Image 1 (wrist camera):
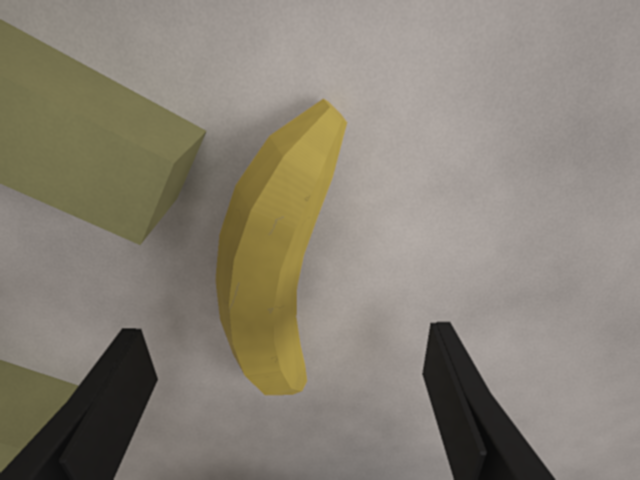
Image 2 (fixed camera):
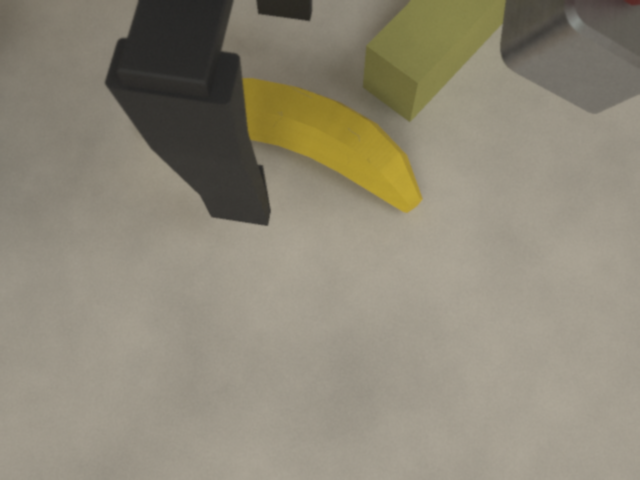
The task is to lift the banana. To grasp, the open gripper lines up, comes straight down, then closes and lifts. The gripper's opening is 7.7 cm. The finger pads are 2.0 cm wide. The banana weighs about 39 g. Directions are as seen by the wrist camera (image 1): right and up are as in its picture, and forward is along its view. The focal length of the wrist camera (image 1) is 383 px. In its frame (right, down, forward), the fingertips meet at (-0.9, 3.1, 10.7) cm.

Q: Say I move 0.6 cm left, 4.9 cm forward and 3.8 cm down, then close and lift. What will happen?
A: It slips out as the fingers close.
